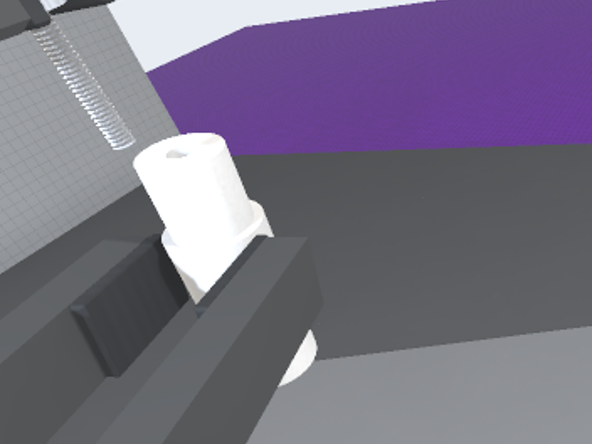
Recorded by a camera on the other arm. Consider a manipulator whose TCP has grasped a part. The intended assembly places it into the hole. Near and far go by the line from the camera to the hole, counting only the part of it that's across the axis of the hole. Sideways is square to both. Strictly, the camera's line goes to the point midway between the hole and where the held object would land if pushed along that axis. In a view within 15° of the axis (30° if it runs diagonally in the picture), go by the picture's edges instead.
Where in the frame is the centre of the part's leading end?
[125, 144]
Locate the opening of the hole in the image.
[180, 152]
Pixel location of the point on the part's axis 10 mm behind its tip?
[75, 73]
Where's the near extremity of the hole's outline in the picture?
[182, 157]
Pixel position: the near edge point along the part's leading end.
[126, 148]
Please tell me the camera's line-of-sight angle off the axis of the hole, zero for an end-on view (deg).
66.8
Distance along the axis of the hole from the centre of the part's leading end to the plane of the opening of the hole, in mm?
5.4 mm
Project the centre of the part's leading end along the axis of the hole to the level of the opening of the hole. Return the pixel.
[143, 179]
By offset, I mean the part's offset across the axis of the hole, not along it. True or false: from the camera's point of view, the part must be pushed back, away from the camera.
True
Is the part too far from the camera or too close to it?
Too close to the camera, by 5.0 mm.
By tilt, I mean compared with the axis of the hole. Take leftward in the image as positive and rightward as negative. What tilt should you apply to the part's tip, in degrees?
6.5°
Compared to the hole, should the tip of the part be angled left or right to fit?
Left.
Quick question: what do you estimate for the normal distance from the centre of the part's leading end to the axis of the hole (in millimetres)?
7.6
